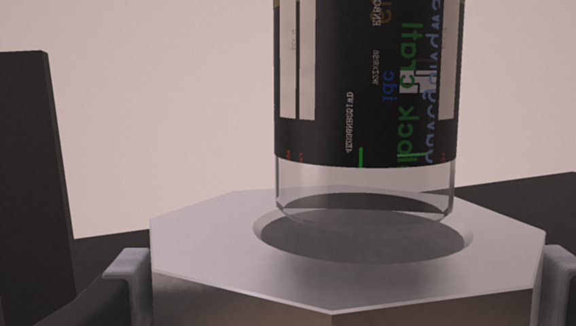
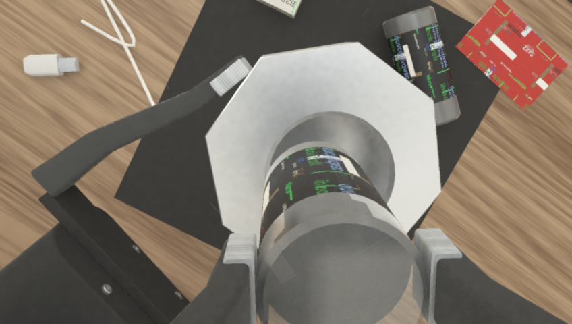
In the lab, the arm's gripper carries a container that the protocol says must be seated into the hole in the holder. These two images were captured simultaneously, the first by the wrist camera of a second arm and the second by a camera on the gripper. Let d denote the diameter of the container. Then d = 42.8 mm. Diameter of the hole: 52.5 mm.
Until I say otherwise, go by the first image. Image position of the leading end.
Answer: (361, 209)
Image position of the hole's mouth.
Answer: (360, 225)
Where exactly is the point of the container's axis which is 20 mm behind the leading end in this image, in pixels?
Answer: (363, 128)
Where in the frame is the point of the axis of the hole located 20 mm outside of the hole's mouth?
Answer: (361, 150)
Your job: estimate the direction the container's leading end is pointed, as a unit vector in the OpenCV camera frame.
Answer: [0.00, 0.98, 0.17]
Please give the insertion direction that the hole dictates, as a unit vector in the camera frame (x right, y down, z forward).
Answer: [0.00, 0.98, 0.17]
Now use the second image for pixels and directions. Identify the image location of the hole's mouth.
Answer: (329, 176)
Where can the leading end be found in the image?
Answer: (315, 190)
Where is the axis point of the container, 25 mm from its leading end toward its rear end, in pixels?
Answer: (319, 209)
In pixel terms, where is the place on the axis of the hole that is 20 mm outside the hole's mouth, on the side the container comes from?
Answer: (335, 189)
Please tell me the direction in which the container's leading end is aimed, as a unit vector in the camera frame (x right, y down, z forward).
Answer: [-0.02, -0.23, 0.97]
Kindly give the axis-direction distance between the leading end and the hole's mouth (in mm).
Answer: 6
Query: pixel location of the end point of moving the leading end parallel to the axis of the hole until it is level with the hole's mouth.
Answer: (314, 186)
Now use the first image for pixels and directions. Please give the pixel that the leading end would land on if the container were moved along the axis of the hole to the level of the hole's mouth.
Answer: (361, 235)
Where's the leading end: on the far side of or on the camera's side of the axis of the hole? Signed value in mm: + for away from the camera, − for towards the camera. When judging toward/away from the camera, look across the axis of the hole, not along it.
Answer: -8
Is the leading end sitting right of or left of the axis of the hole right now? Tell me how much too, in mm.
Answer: 0 mm
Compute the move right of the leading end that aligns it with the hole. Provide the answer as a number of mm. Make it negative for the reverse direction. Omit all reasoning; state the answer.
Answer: 0
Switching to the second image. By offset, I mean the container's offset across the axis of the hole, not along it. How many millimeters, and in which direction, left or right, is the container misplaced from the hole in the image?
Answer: 8 mm, left
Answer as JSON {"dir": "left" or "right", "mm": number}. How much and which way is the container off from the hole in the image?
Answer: {"dir": "left", "mm": 8}
